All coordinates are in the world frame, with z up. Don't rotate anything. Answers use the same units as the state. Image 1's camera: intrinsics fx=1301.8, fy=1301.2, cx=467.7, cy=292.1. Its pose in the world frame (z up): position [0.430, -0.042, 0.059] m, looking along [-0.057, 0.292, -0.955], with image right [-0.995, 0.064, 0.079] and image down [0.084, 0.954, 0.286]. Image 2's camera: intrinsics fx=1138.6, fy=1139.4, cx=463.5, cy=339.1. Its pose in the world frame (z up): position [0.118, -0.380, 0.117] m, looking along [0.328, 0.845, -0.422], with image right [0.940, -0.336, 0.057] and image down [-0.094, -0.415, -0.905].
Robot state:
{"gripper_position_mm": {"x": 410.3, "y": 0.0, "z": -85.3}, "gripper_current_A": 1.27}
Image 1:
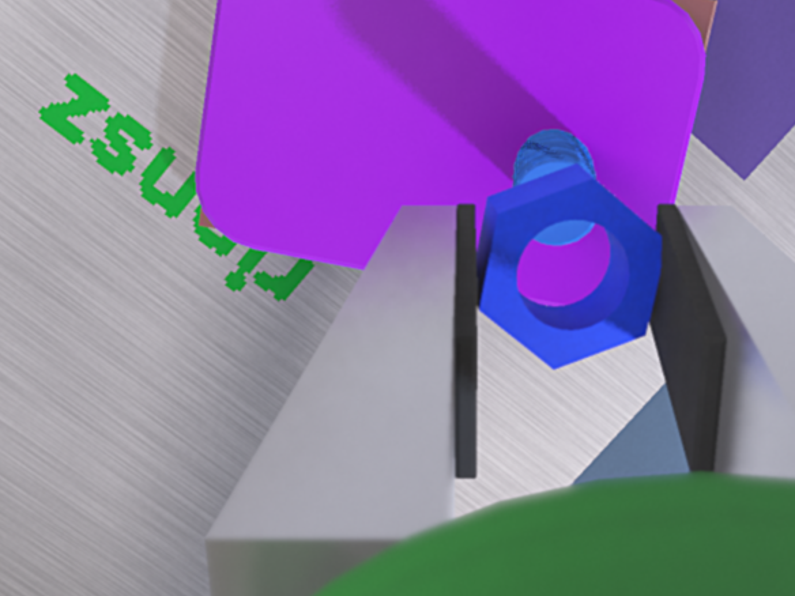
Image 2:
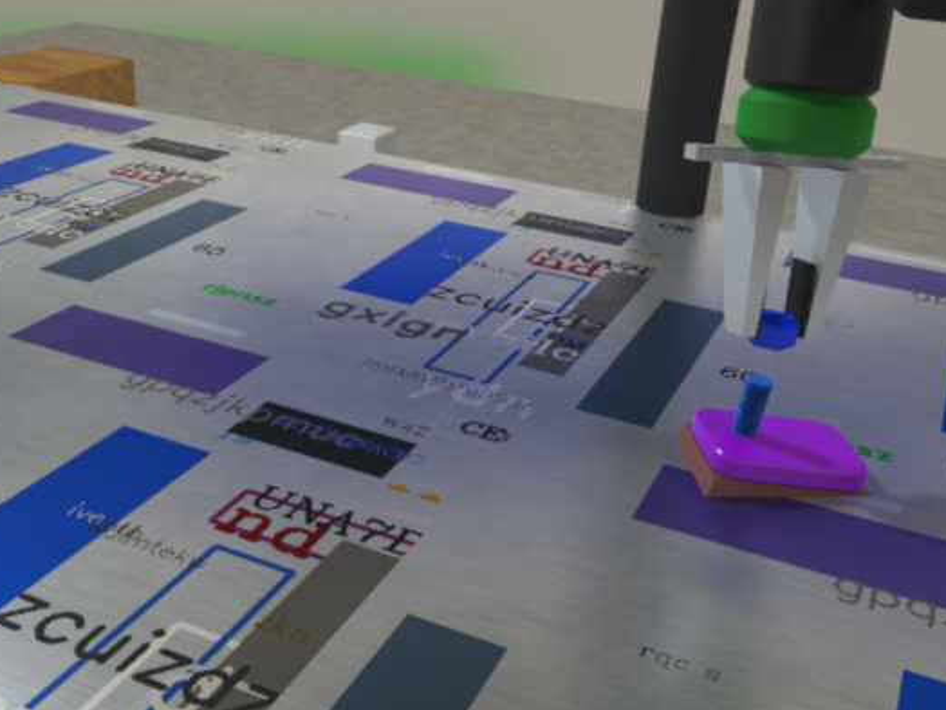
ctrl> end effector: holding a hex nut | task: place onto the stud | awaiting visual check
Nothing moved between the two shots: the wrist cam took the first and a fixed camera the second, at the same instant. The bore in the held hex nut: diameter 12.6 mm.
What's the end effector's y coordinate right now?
0.0
